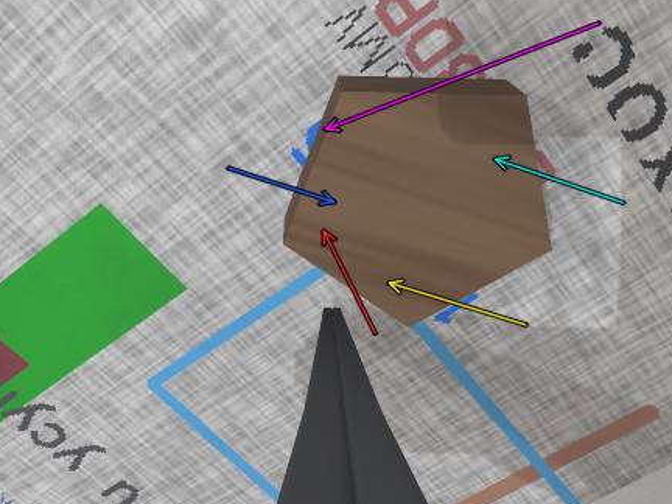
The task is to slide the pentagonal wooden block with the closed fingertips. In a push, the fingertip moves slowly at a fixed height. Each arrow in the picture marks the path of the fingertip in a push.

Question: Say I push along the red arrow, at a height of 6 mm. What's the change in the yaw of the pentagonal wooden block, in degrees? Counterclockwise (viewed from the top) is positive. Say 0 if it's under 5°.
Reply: -19
